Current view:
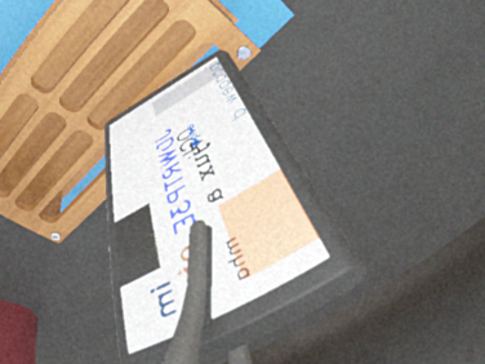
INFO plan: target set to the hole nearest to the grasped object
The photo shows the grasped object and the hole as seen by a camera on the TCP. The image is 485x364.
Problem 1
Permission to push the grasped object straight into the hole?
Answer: No. Turn the grasped object 15° anticlockwise, as seen from its tail end. Shift the grasped object 1 mm to the left and 3 mm further from the camera. Then slide it straight in.

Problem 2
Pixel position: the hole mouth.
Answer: (164, 97)

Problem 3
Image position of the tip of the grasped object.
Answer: (166, 95)

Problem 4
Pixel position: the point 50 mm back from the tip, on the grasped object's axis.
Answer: (188, 173)

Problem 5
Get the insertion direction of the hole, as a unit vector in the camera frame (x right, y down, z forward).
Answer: [-0.21, -0.50, 0.84]

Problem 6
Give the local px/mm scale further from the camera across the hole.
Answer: 2.0

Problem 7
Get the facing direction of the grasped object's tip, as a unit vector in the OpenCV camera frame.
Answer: [-0.24, -0.48, 0.84]

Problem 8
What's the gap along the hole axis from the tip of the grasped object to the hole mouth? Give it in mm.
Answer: 3 mm

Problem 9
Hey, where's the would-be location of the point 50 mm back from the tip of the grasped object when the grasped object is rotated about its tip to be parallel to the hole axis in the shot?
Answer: (183, 175)

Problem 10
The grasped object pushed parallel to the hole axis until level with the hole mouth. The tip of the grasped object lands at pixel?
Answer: (165, 91)
